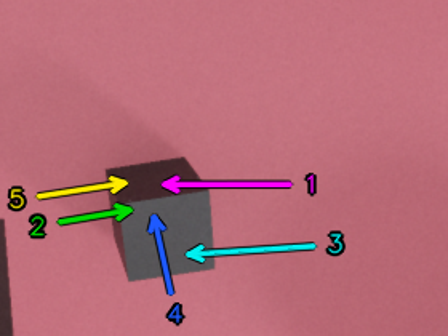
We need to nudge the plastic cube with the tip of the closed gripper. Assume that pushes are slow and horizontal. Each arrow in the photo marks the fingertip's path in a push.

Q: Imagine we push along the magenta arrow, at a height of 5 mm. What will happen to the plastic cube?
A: It slides, and turns counterclockwise by about 15° (seen from above).
